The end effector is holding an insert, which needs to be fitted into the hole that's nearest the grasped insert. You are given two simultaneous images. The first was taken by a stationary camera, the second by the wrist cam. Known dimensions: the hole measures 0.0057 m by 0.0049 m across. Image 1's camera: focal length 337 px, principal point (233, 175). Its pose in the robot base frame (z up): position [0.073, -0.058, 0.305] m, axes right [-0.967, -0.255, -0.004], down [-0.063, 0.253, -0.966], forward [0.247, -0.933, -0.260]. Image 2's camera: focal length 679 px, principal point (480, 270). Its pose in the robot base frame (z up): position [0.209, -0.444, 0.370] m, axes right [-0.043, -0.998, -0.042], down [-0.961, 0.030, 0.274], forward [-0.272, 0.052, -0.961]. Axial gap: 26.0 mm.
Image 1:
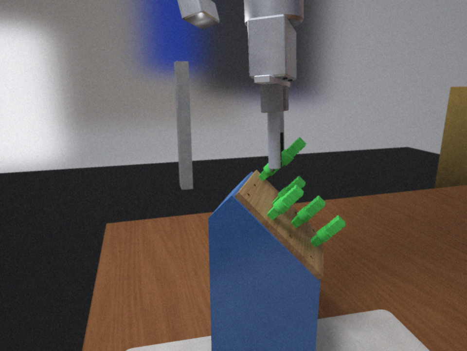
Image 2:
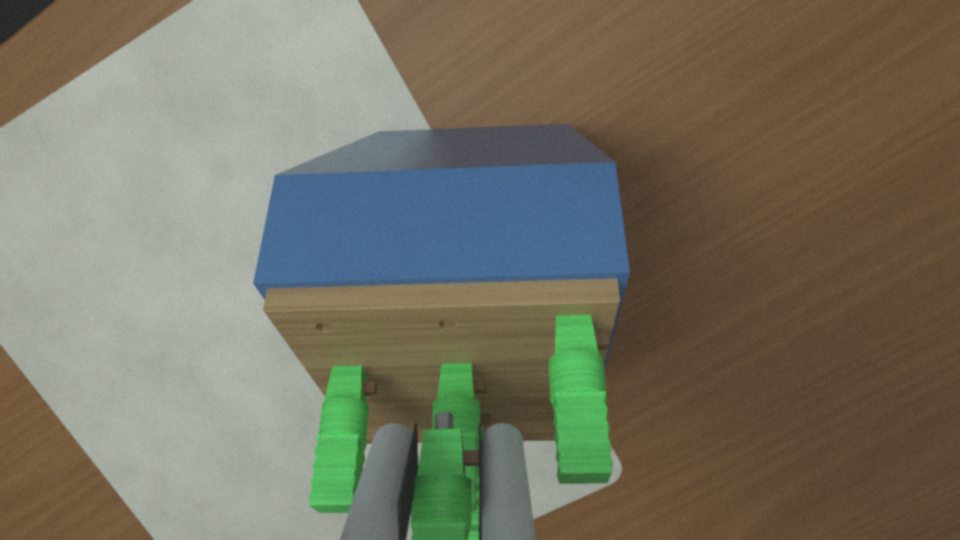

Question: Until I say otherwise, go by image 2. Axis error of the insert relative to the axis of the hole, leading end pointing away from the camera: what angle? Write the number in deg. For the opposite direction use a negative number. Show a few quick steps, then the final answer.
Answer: If it were straight, the insert would be seen about 71° from end-on
It's seen about 71° from end-on
Its rear end leans 71 - 71 = 0°
Final answer: 0
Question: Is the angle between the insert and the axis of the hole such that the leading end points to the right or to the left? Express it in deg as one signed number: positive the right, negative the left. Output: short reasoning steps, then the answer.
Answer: Leading end at (444, 414)
20 mm back along its center line: (441, 493)
If it were straight, that would be at (441, 493)
The difference has a component of 0.1 px to the right
At about 4.09 px/mm, that's 0.1 / 4.09 = 0.0 mm
Its rear end leans asin(0.0 / 20) = 0° that way
Final answer: 0
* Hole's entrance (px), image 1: (255, 185)
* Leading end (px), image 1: (271, 170)
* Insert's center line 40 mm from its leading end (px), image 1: (297, 146)
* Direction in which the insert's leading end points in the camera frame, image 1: [-0.66, 0.66, 0.36]
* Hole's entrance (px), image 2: (447, 324)
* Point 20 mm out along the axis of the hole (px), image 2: (445, 392)
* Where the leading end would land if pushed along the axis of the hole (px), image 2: (446, 324)
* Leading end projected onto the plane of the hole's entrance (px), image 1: (255, 186)
